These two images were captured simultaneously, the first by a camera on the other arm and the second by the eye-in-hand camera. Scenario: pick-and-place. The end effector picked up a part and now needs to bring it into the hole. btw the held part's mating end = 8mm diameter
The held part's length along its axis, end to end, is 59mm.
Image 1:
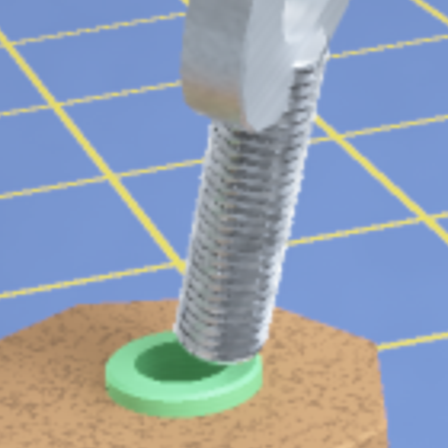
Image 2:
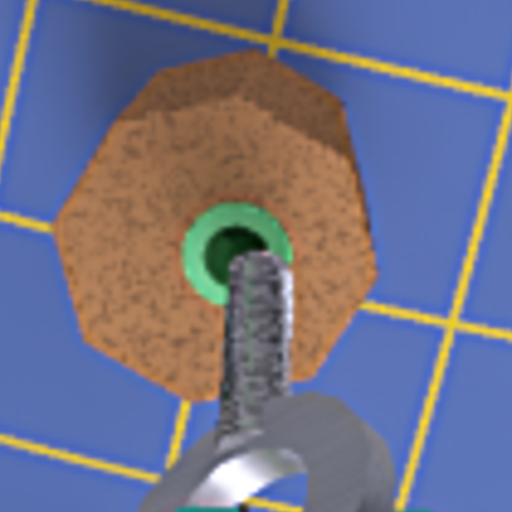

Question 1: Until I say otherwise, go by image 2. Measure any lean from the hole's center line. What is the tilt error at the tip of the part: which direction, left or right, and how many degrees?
Left, 4°

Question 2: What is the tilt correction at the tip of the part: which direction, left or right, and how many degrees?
Right, 4°

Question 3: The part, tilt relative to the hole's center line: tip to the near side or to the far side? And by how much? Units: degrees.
near side, 21°

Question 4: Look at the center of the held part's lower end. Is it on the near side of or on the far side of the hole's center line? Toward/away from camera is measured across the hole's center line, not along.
far side

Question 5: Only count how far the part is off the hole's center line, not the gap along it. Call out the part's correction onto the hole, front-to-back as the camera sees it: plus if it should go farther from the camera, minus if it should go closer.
-1.1 mm

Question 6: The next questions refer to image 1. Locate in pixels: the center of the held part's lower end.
[219, 334]

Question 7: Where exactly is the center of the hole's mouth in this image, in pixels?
[182, 361]

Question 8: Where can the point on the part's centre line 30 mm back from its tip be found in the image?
[274, 59]

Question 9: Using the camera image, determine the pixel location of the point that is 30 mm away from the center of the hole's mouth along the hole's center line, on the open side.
[156, 33]

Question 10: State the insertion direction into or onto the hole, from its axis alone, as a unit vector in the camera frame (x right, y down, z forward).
[0.13, 0.92, 0.37]

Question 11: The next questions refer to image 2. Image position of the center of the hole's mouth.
[236, 257]

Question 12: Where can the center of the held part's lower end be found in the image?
[259, 274]

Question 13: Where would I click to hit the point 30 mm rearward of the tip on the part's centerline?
[253, 442]

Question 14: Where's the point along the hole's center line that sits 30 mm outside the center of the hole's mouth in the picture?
[220, 330]

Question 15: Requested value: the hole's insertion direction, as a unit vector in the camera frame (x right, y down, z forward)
[-0.01, 0.00, 1.00]

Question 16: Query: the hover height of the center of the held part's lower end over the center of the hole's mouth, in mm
2.3 mm

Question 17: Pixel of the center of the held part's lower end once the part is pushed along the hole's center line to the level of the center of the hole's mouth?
[260, 270]

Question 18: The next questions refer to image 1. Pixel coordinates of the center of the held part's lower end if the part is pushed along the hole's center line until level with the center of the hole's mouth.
[221, 358]
